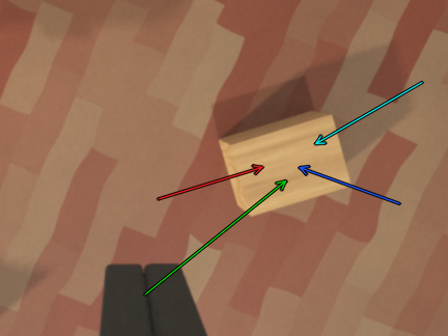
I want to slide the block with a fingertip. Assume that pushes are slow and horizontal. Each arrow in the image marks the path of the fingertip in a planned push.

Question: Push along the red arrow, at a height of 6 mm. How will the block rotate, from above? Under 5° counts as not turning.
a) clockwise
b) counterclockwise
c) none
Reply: c
